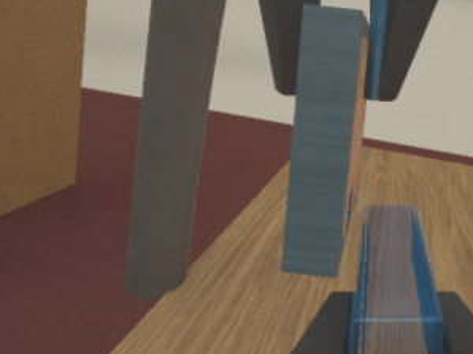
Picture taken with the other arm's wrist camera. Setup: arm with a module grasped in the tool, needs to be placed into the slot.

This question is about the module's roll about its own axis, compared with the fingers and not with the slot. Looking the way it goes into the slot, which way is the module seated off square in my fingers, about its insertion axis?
Clockwise

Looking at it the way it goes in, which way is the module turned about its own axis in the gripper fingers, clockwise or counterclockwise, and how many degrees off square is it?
30° clockwise

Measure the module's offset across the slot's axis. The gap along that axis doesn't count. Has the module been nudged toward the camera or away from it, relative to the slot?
Away from it

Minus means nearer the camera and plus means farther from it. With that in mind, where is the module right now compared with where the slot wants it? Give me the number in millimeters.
+4.5 mm

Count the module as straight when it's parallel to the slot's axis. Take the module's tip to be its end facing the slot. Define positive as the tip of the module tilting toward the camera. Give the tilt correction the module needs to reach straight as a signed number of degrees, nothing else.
-2

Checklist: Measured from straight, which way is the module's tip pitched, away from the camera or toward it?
The tip is pitched 2° toward the camera.

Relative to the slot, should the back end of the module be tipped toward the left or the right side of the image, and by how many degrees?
Toward the left side, 6 degrees

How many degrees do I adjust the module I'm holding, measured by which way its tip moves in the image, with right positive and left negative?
6°

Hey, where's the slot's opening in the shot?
[393, 246]

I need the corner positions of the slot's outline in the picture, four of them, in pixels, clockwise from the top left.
[369, 205], [412, 205], [434, 314], [361, 314]

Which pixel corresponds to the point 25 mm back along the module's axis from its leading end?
[335, 146]

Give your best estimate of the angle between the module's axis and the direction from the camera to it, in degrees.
69

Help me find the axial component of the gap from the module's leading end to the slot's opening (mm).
5.3

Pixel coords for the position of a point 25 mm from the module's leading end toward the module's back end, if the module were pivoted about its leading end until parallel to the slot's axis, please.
[326, 146]

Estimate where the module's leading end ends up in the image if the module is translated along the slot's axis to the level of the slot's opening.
[328, 241]
